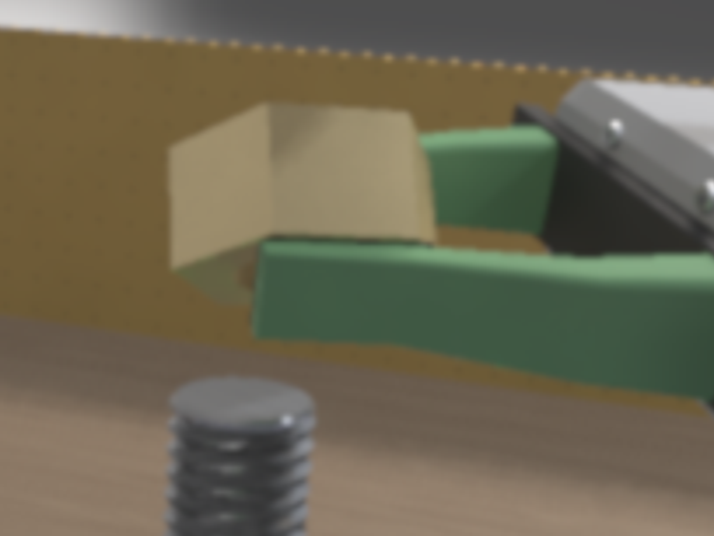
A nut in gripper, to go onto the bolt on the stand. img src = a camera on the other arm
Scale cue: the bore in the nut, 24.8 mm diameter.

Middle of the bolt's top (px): (243, 397)
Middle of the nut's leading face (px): (310, 274)
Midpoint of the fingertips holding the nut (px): (234, 231)
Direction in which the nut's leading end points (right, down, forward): [0.06, 0.95, -0.31]
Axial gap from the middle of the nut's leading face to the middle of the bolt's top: 20.5 mm
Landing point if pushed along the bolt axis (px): (301, 398)

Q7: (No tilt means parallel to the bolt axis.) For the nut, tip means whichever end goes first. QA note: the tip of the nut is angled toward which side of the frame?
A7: Right

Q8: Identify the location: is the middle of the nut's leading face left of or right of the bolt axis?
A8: Right

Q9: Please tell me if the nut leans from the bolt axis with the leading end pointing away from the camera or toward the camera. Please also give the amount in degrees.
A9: Toward, 28°

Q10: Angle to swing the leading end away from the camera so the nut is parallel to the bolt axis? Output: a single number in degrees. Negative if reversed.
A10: 28
